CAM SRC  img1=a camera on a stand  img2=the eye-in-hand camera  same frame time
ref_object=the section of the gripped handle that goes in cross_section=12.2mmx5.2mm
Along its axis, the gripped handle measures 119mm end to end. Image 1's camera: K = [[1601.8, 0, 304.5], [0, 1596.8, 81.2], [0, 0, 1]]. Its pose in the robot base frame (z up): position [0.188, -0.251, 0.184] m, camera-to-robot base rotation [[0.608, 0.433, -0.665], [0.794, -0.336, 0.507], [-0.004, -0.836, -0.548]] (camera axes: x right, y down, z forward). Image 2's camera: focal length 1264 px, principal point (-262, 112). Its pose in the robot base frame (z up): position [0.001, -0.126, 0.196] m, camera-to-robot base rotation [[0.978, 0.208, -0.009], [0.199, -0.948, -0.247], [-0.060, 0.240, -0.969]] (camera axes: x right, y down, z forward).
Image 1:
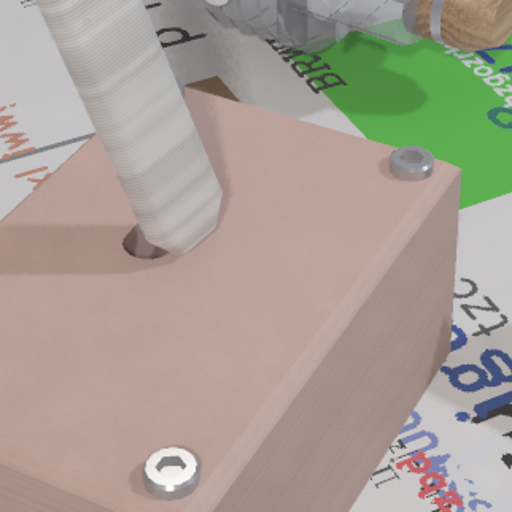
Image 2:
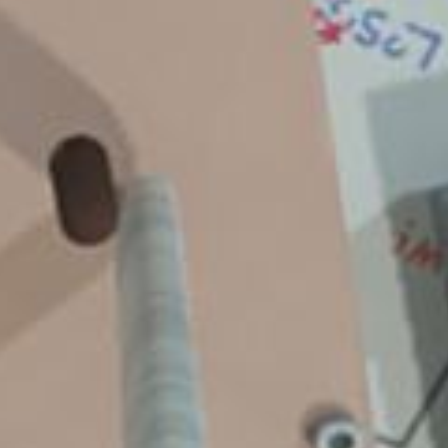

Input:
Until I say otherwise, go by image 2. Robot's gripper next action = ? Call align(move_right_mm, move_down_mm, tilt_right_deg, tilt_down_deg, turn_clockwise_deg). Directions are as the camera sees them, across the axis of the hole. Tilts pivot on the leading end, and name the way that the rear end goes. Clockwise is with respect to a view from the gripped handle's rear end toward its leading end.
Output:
align(-6.4, -0.7, 10, -12, -19)
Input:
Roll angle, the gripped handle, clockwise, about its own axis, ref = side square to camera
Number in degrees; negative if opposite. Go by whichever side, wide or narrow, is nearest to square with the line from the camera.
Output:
+15
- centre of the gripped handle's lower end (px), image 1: (193, 236)
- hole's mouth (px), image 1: (163, 227)
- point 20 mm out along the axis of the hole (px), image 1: (155, 104)
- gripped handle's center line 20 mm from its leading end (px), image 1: (142, 119)
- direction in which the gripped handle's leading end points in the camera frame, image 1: [0.28, 0.78, 0.56]
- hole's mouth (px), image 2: (84, 191)
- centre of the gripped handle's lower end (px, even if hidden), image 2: (143, 203)
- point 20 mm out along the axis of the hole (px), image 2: (123, 249)
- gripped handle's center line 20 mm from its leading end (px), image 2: (150, 299)
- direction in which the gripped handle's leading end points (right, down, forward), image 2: [0.24, -0.43, 0.87]
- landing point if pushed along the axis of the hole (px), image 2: (138, 197)
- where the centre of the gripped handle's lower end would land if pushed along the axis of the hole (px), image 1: (194, 249)
